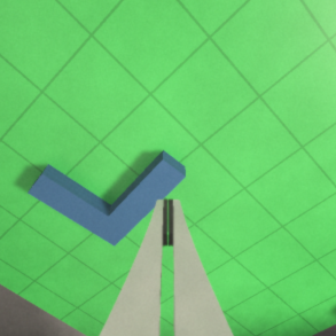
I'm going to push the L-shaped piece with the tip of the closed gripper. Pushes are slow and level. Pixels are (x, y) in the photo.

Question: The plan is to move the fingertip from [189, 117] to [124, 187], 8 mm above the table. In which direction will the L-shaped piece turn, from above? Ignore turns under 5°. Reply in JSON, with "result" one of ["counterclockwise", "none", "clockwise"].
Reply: {"result": "none"}
